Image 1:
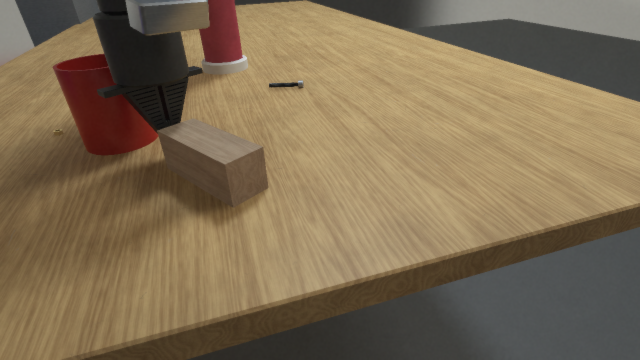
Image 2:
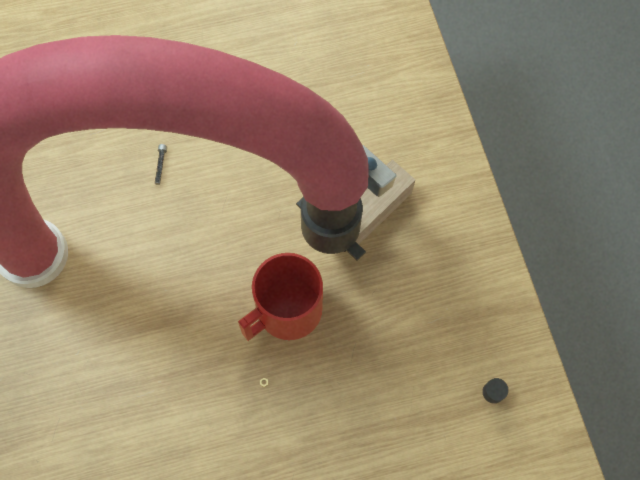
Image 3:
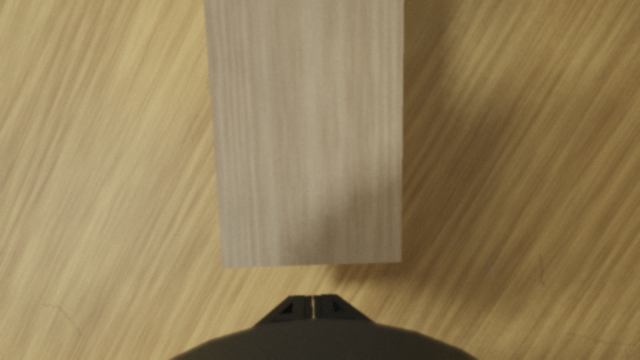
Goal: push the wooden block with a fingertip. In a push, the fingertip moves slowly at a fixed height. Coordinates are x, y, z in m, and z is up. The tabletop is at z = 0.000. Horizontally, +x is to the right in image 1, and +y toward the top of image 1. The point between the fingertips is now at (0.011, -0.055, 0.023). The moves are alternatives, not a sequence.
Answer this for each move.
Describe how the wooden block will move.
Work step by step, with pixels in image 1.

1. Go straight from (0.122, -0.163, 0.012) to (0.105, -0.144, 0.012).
Center of mass: (211, 158)
Path: (255, 196) to (240, 185)
Looking along the push, its line passes 0.002 m right of the center of mass.
That leaves almost no lever to turn it.
Answer: It slides along with almost no turn.

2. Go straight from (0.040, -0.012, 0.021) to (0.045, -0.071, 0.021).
Center of mass: (211, 158)
Path: (206, 122) to (195, 143)
Looking along the push, its line passes 0.024 m right of the center of mass.
Pushing on the right turns it counterclockwise.
Answer: It slides, and turns counterclockwise by about 10° (seen from above).

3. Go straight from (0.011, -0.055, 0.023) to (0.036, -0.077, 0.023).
Center of mass: (211, 158)
Path: (169, 136) to (185, 144)
The line of the push goes through the center of mass.
That leaves almost no lever to turn it.
Answer: It slides along with almost no turn.

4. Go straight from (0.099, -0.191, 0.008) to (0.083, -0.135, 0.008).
Center of mass: (211, 158)
Path: (223, 221) to (219, 184)
Looking along the push, its line passes 0.004 m right of the center of mass.
The fingertip meets that side 57° from head-on, so it slides along it, and the force ends up right of the center of mass.
That turns it counterclockwise.
Answer: It slides, and turns counterclockwise by about 10° (seen from above).

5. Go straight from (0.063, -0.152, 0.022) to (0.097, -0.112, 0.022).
Center of mass: (211, 158)
Path: (188, 181) to (236, 159)
Looking along the push, its line passes 0.022 m right of the center of mass.
Pushing on the right turns it counterclockwise.
Answer: It slides, and turns counterclockwise by about 45° (seen from above).
